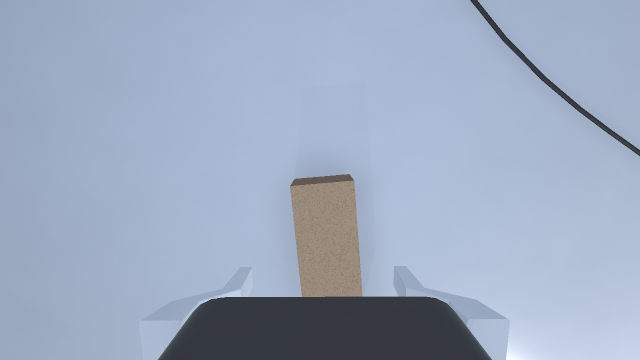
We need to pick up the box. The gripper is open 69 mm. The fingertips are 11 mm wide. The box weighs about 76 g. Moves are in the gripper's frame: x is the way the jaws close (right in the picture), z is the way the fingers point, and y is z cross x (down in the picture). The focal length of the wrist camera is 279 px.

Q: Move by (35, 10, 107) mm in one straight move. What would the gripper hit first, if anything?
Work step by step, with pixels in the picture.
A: Path of the gripper's tip: (323, 276) to (363, 226)
Height above the table: 139 mm to 32 mm
After 106 mm, a finger hits the box at (314, 234).
Answer: The box

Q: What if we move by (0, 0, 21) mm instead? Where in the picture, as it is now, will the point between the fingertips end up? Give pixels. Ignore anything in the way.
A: (322, 258)

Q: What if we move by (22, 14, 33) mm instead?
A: (358, 271)
